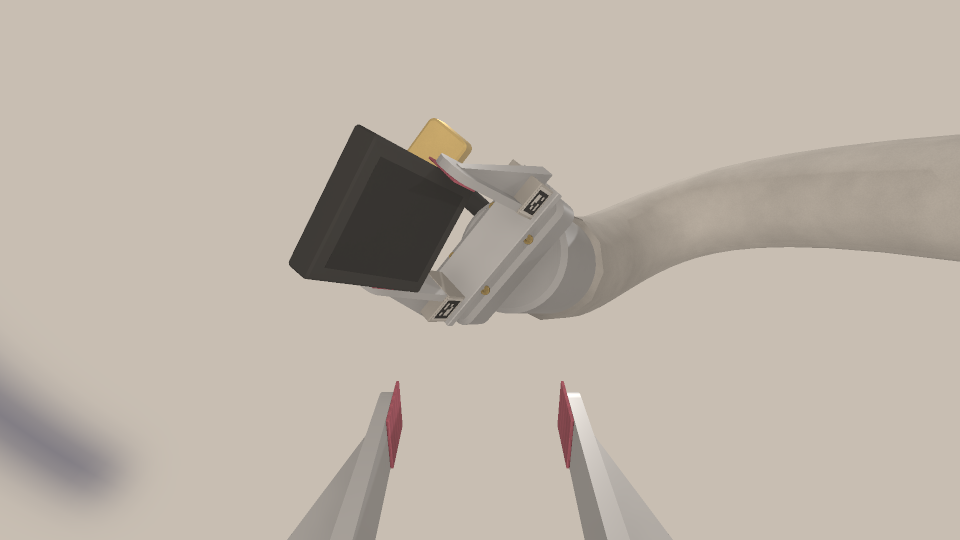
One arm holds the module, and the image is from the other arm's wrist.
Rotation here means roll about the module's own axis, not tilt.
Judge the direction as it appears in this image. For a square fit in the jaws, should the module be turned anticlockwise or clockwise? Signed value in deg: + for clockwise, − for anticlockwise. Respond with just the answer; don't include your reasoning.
12
